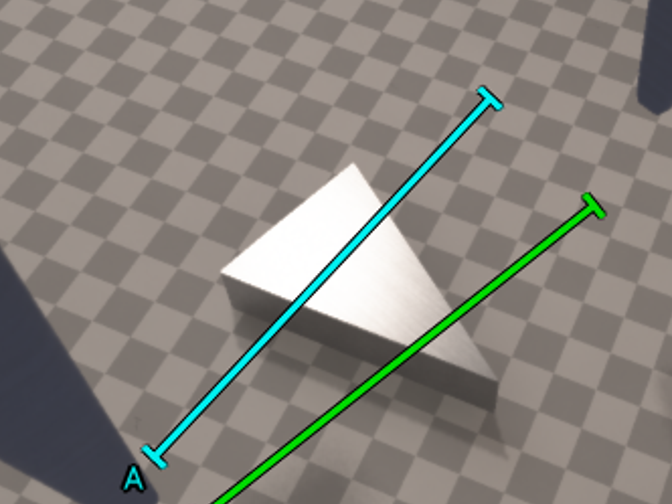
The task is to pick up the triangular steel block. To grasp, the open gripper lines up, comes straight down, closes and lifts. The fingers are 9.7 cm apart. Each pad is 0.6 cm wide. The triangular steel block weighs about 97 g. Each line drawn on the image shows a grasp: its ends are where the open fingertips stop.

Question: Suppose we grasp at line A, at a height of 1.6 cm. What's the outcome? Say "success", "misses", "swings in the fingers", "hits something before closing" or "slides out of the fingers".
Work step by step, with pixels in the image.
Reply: Open fingertips: (154, 457) and (490, 98)
Way in: clear.
Between the pads: nothing. They close 0.2 cm short of it.
Answer: misses
